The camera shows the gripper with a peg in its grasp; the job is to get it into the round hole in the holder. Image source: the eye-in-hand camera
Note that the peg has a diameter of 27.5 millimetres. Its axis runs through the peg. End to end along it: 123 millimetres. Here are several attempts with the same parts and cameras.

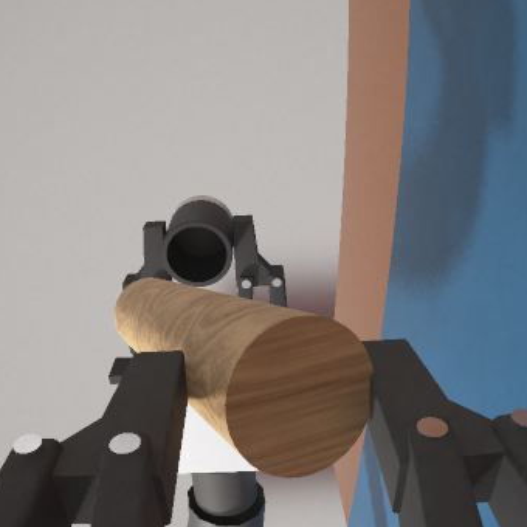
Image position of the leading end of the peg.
x=150, y=314

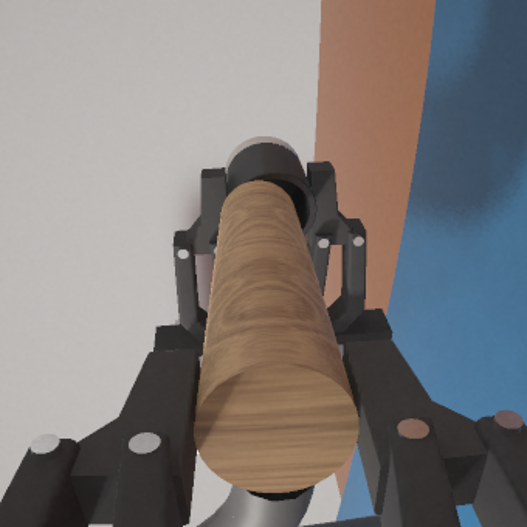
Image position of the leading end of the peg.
x=258, y=216

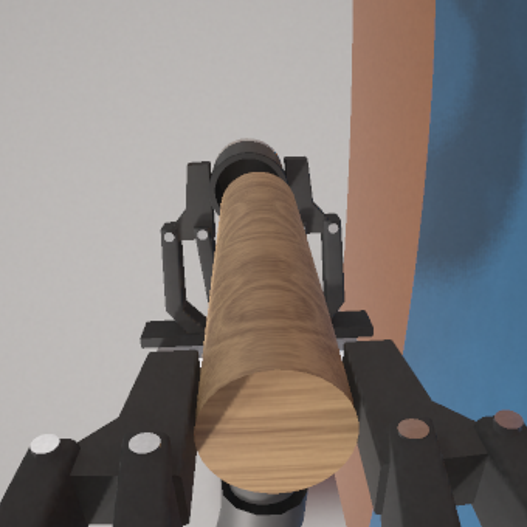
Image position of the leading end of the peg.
x=258, y=207

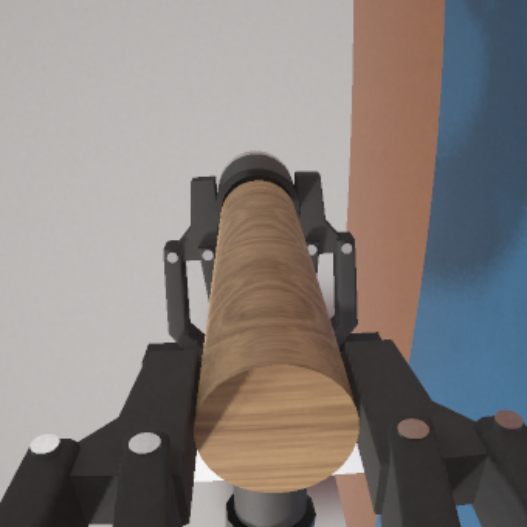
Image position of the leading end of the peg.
x=258, y=216

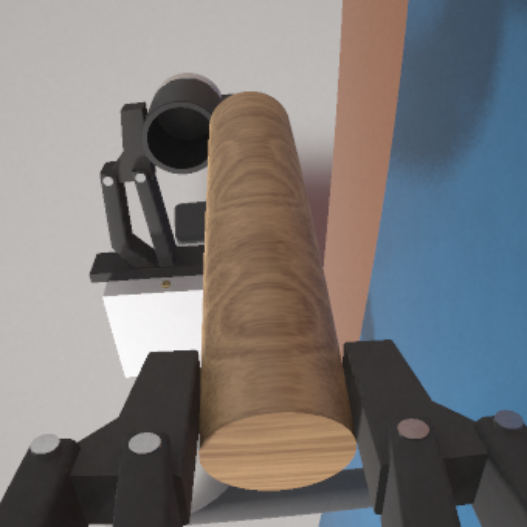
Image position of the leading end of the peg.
x=249, y=127

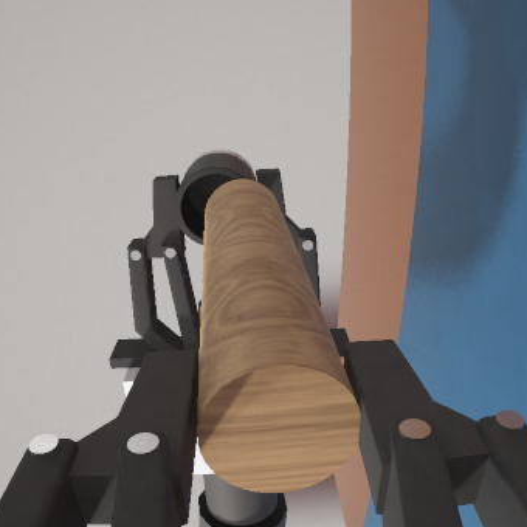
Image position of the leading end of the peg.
x=242, y=215

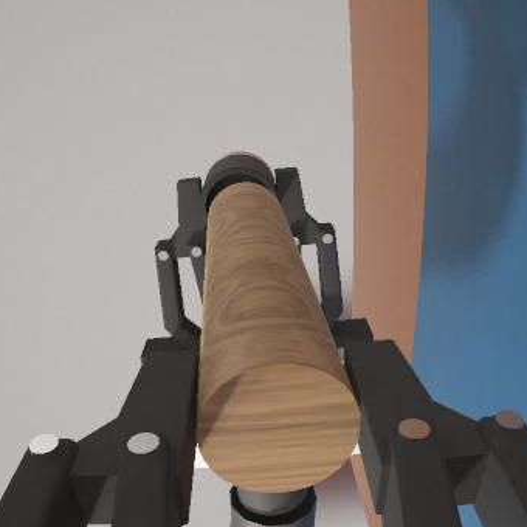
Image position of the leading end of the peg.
x=245, y=218

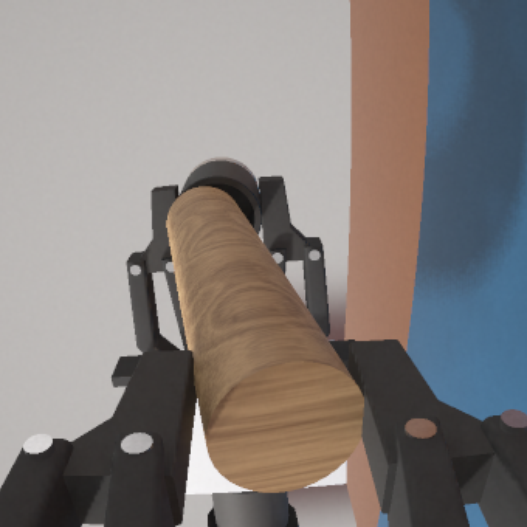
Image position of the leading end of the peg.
x=204, y=222
